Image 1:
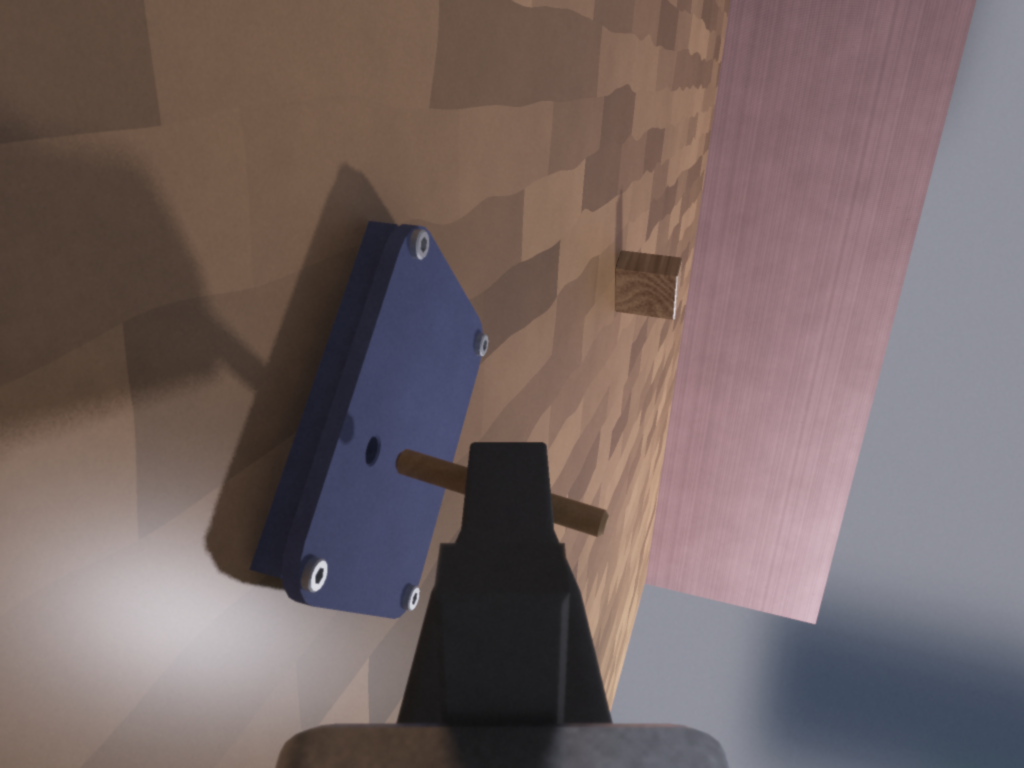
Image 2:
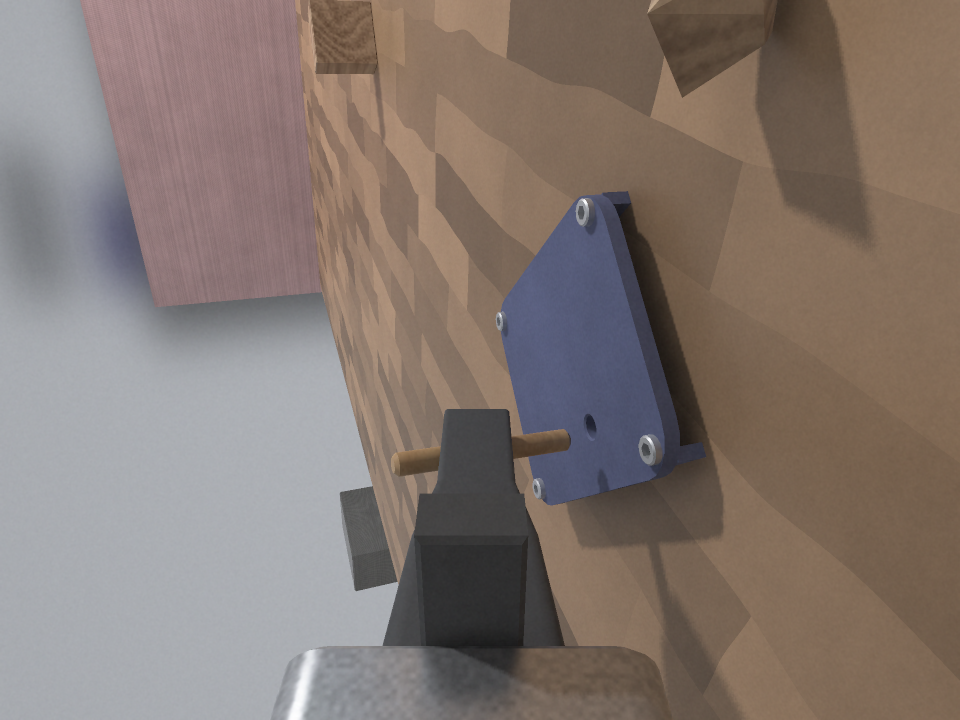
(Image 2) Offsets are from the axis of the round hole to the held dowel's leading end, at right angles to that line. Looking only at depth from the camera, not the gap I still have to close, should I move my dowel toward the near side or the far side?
Toward the far side.

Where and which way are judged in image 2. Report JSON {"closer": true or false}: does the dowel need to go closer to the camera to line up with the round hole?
{"closer": false}

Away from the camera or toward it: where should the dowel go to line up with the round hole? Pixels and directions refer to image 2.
Away from it

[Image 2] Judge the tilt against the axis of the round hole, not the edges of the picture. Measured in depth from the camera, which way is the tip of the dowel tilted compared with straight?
Away from the camera

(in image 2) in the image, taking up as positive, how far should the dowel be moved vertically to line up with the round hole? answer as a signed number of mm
+1.9 mm
